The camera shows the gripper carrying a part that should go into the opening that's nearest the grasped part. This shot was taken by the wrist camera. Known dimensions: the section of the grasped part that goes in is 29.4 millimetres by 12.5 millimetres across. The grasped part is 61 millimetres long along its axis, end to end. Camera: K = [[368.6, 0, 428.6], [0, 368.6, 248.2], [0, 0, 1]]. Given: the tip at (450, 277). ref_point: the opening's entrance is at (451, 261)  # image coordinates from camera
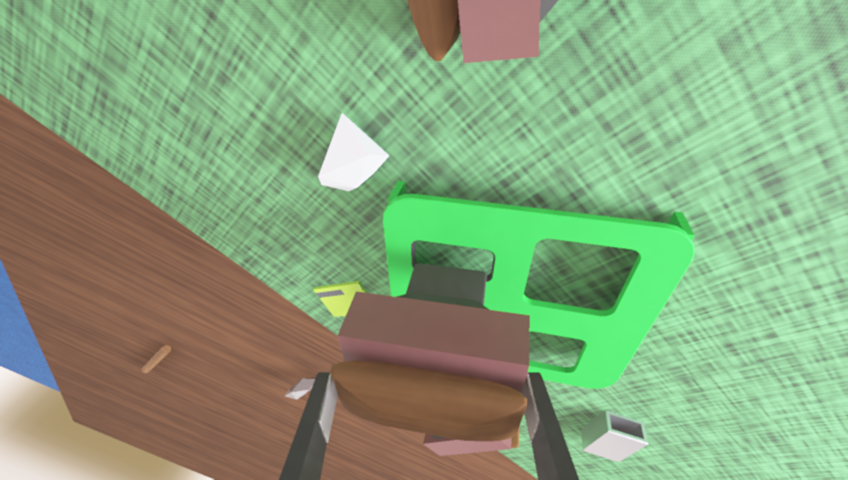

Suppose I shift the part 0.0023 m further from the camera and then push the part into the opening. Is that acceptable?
Not yet. That move goes the wrong way. Tilt the part's tail end 2° to the left, pivoting on its tip. Shift the part 0.0023 m nearer to the camera. Then guide it straight in.
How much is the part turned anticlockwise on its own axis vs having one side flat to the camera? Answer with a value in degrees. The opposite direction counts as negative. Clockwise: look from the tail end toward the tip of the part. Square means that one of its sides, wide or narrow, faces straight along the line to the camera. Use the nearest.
6
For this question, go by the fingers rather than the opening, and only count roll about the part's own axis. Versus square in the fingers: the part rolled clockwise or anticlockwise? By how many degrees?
0°
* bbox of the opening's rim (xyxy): [412, 241, 494, 281]
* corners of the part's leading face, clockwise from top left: (416, 262), (485, 271), (482, 291), (417, 283)
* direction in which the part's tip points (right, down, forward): [0.18, -0.65, 0.74]
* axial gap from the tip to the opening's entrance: 0.0070 m
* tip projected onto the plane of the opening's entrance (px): (453, 266)
